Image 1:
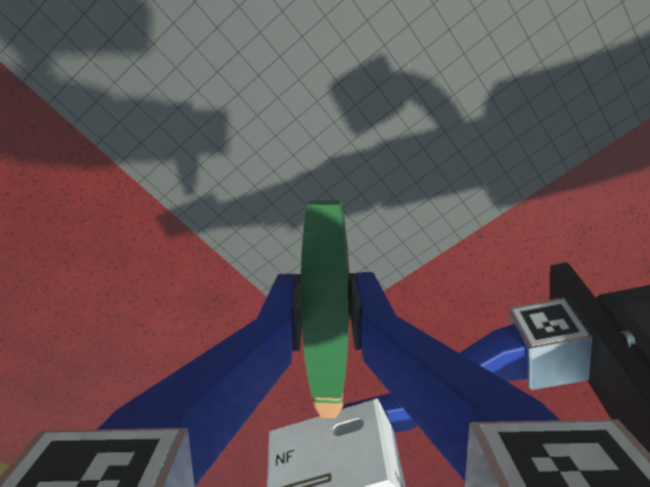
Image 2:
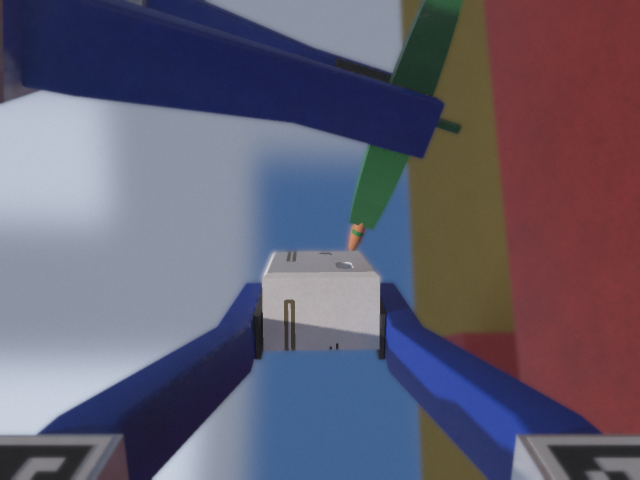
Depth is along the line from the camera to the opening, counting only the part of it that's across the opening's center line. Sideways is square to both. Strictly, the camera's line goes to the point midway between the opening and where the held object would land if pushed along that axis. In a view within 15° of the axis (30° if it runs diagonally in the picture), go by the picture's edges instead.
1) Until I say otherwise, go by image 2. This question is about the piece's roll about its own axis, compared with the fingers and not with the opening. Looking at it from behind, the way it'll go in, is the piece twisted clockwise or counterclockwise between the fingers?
clockwise

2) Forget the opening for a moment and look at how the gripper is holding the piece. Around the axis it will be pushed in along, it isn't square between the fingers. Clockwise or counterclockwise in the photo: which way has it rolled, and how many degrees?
clockwise, 5.9 degrees

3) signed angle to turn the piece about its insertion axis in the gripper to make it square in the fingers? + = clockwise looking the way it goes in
-5.9°

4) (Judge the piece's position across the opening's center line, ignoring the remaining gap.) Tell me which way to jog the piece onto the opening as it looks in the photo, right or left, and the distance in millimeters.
Left, 1.7 millimeters

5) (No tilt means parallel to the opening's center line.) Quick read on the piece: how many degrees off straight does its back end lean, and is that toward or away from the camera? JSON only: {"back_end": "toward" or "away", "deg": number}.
{"back_end": "toward", "deg": 19.3}

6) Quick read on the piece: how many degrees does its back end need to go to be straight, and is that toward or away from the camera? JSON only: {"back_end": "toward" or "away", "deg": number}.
{"back_end": "away", "deg": 19.3}

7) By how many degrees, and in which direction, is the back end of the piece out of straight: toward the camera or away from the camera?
19.3°, toward the camera

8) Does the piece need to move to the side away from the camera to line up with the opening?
No

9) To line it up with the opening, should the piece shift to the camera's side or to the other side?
the camera's side

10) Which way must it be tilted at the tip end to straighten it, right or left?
right

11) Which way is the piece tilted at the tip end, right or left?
Left

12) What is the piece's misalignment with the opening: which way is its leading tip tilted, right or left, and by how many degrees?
Left, 17.7 degrees

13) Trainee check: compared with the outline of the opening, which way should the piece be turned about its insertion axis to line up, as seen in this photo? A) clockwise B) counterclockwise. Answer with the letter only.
B

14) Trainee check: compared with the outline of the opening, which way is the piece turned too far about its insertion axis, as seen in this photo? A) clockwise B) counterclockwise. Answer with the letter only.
A
